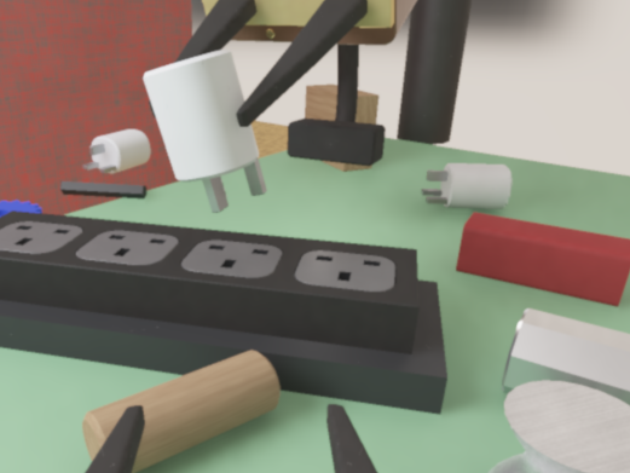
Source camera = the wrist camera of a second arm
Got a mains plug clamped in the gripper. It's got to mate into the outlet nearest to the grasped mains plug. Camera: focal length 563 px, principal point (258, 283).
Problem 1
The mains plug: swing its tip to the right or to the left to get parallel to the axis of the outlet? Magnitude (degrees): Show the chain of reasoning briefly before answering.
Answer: Tip at (229, 204)
50 mm back along its center line: (195, 91)
If it were straight, that would be at (227, 87)
The difference has a component of 32.7 px to the left
At about 2.42 px/mm, that's 32.7 / 2.42 = 13.5 mm
Its back end leans asin(13.5 / 50) = 16° that way, so its tip points to the right
Answer: 16 degrees left
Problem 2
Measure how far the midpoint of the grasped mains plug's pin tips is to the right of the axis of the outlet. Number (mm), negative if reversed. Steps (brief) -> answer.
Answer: Tip at (229, 204), outlet at (233, 257)
Gap along the axis ≈ 26.0 mm
Pushed straight in, it lands at (229, 257)
Its miss has a component of 3.1 px to the left
Scale that way ≈ 2.13 px/mm
Offset = 3.1 / 2.13 = 1.5 mm
Answer: -1.5
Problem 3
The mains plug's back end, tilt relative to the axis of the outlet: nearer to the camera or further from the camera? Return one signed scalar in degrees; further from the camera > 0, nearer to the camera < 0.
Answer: 5
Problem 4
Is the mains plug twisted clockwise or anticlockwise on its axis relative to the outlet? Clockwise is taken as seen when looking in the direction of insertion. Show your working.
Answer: Across its tip, its midline runs from (203, 207) to (255, 200)
Matched to the outlet, that would run from (200, 210) to (258, 198)
So it's rolled about 14° clockwise
Answer: clockwise
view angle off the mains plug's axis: 77 degrees
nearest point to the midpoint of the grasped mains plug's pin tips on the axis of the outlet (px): (232, 204)
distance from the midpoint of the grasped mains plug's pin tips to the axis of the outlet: 1.5 mm
